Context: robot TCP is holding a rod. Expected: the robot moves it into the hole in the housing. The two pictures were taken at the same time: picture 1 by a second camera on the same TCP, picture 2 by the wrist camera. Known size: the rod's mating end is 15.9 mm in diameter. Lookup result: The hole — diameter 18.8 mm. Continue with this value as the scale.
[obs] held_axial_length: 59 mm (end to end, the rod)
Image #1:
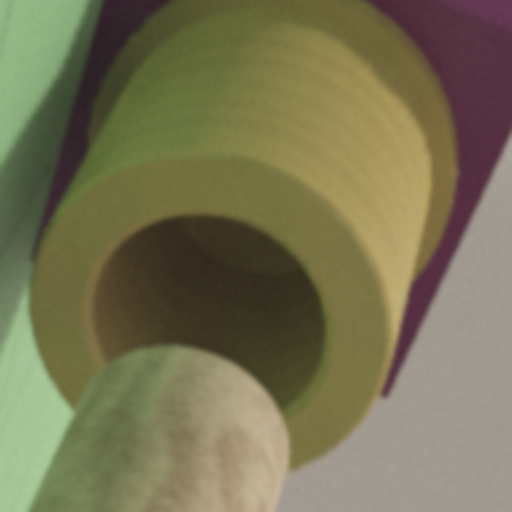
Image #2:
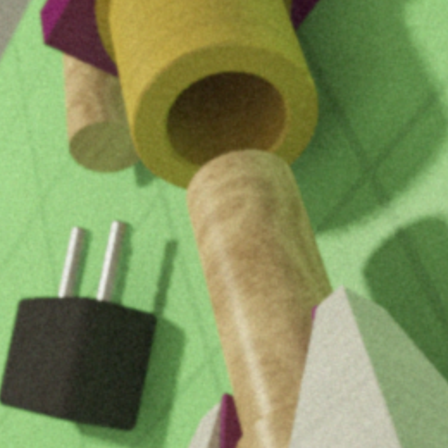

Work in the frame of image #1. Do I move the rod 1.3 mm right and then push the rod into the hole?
Not yet. That move goes the wrong way. Move the rod 1.3 mm left. Then guide it straight in.
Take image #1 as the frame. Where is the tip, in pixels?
[180, 443]
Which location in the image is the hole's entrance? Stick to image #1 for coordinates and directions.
[206, 329]
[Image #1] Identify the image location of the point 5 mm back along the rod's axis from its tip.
[165, 482]
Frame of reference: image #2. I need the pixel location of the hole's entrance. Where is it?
[227, 125]
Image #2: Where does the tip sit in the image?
[241, 193]
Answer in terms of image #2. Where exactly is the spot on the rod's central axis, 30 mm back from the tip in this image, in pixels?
[290, 361]
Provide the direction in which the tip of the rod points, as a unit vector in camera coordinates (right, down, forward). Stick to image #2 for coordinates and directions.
[-0.25, -0.81, 0.53]
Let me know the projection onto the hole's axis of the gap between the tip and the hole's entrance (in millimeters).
15.3 mm
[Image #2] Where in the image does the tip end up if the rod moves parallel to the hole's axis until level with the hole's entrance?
[221, 122]
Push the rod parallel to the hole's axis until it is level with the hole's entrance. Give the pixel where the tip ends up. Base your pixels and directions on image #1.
[221, 336]
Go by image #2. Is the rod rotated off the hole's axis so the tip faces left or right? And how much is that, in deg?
0 degrees
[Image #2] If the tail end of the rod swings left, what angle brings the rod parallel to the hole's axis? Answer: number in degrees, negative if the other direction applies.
0
